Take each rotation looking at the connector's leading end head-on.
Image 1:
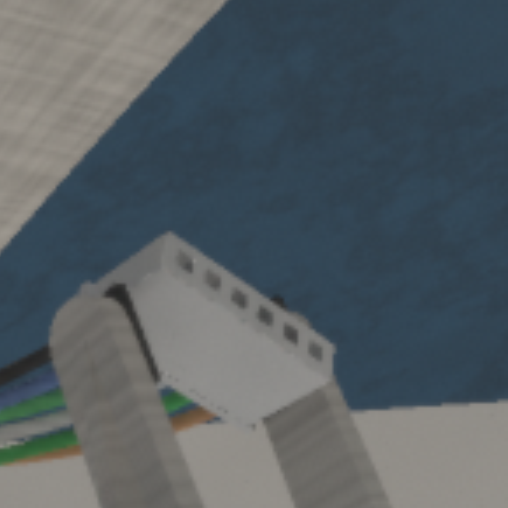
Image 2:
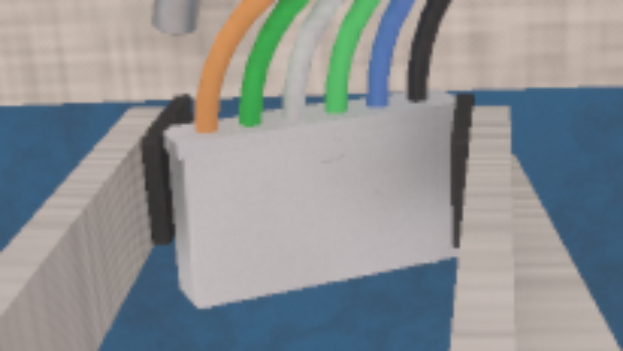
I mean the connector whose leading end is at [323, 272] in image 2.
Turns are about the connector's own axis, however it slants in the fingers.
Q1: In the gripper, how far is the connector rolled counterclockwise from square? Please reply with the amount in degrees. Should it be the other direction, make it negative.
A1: -30

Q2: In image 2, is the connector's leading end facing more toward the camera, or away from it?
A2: Away

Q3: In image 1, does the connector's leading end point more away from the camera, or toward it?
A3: Toward

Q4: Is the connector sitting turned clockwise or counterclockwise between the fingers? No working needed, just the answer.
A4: Clockwise
